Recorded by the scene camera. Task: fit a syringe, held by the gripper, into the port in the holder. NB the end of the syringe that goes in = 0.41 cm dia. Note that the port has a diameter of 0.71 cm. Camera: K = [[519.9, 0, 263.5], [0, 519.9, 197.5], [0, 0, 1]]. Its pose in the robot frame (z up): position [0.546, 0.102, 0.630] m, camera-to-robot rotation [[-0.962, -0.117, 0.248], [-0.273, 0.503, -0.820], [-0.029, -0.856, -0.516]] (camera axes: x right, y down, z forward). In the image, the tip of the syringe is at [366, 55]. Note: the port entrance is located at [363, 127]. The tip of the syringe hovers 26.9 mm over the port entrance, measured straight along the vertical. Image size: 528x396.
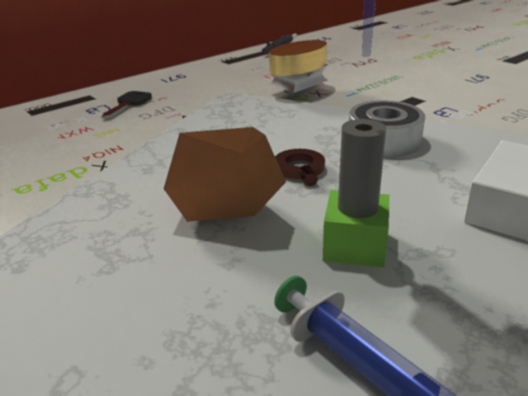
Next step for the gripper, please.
Shift the syringe 0.0011 m to the right and 0.0045 m nearer to the camera. Then push it straight in.
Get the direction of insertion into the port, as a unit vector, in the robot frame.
[0.00, 0.00, -1.00]
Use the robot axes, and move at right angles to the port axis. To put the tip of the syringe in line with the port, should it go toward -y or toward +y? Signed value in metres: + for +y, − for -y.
0.0044
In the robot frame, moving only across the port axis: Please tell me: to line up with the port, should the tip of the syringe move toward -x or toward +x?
-x
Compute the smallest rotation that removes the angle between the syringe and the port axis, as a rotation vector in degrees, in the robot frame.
[1, -1, 0]
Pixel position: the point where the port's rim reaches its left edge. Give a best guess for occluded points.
[354, 127]
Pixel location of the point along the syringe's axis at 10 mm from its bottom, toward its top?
[368, 28]
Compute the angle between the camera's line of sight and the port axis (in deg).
66.8
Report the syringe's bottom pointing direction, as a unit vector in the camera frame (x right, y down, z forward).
[0.04, 0.85, 0.53]
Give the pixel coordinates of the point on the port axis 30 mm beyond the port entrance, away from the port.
[369, 50]
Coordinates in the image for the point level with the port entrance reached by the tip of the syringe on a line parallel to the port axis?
[361, 122]
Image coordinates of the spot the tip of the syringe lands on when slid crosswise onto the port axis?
[369, 59]
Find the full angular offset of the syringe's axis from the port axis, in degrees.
1.1
